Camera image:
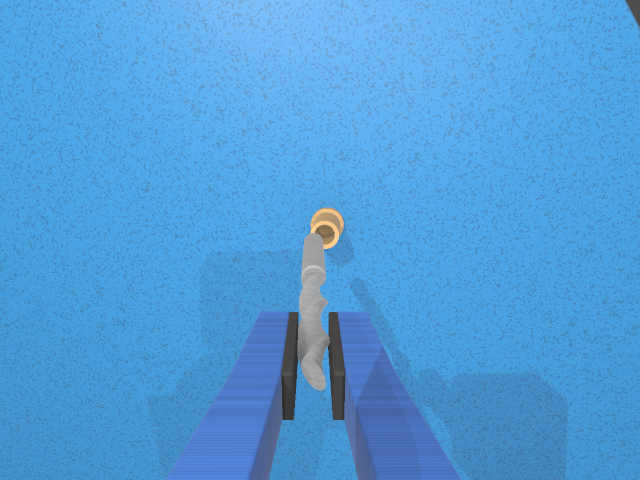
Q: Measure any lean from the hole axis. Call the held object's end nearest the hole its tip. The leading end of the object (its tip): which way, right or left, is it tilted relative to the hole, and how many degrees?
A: Left, 5°

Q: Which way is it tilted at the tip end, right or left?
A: left

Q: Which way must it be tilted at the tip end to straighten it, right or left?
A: right

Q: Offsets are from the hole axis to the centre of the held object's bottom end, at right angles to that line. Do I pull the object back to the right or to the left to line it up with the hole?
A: right

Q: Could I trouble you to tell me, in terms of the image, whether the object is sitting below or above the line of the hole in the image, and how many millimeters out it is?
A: Above, 5.9 mm

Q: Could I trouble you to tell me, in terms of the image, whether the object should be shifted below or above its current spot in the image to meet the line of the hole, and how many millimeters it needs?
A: Below, 5.9 mm
